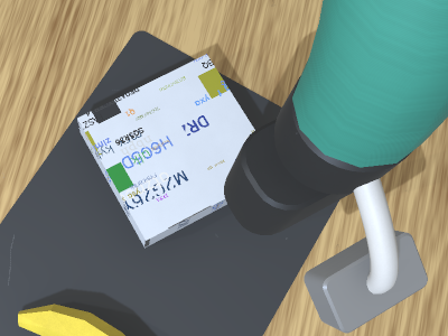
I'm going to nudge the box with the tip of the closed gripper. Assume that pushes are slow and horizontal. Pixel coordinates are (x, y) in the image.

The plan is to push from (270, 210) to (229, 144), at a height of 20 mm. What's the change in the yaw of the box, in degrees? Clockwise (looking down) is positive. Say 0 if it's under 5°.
-20
